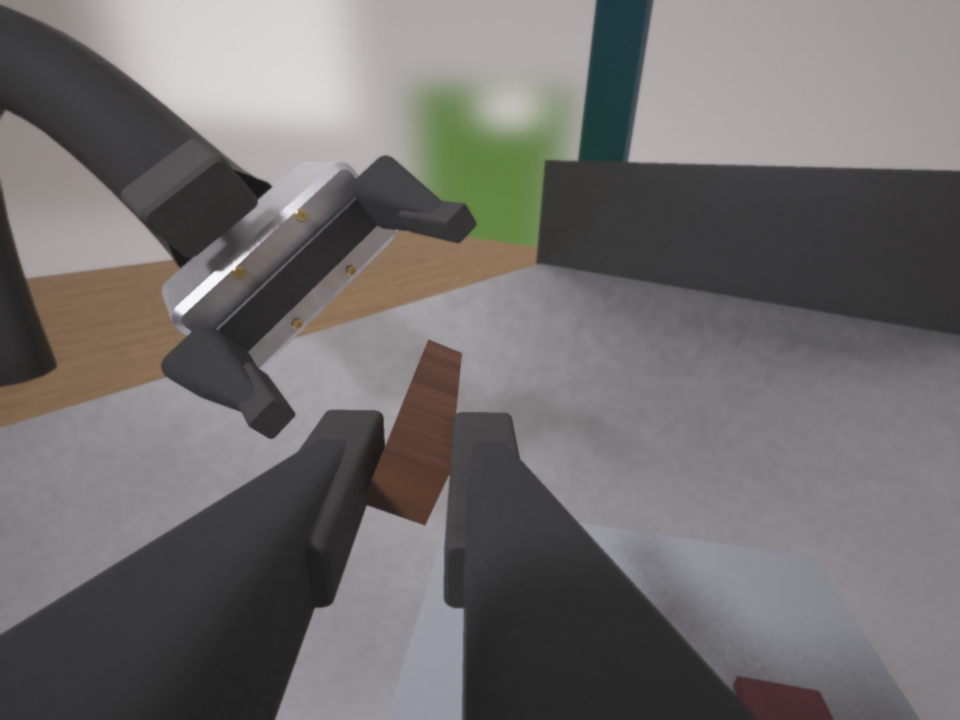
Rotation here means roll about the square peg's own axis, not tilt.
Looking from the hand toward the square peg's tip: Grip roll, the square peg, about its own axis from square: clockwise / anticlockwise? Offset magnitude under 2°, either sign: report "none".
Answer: Clockwise

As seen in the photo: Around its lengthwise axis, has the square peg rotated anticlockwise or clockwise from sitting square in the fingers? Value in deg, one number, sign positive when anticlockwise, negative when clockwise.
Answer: -22

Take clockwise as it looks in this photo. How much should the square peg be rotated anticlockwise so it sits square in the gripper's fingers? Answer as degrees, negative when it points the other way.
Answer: +22

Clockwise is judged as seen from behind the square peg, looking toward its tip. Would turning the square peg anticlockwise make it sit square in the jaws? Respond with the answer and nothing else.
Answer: Yes
